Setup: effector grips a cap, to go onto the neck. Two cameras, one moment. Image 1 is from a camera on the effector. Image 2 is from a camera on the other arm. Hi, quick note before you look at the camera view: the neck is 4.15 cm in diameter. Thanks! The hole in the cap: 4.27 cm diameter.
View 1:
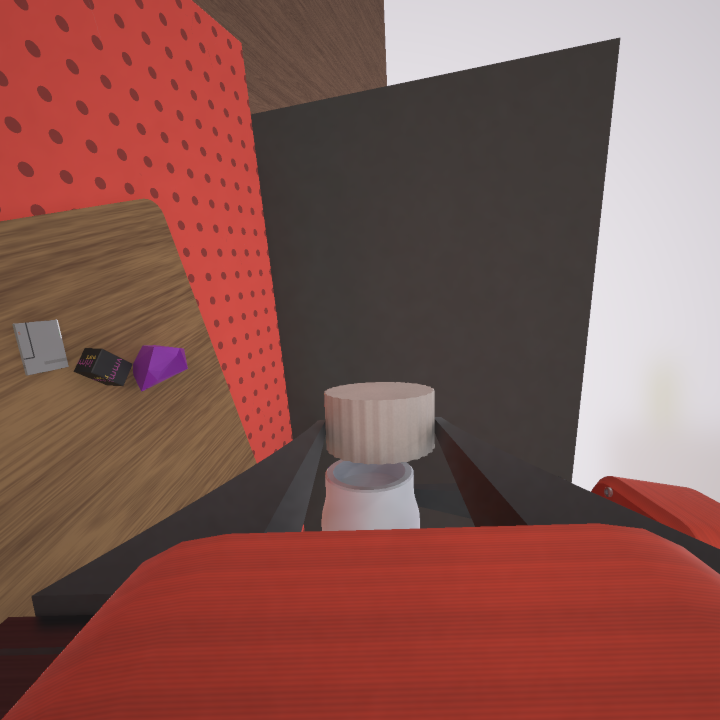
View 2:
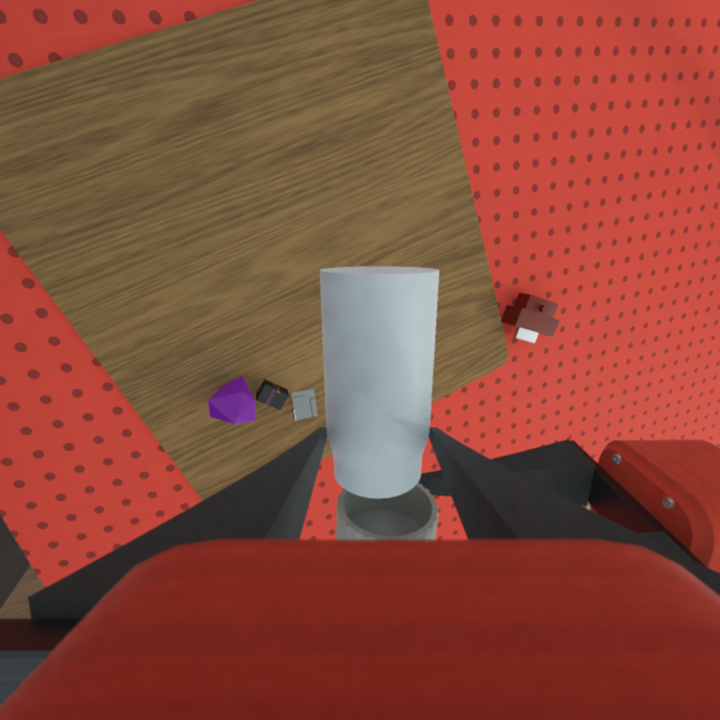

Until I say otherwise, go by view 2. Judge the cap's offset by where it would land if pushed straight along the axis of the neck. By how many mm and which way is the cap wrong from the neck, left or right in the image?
5.1 mm right
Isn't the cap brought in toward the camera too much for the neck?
Yes
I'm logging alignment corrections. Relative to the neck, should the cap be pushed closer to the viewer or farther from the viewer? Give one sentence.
It should be pushed farther from the viewer.
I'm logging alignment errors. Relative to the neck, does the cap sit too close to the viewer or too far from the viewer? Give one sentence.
It sits too close to the viewer.
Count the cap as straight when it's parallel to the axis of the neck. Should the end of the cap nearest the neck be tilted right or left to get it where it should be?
left
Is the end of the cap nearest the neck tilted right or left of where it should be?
right
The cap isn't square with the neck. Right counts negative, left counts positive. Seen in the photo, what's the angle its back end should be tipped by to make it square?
-2.5°
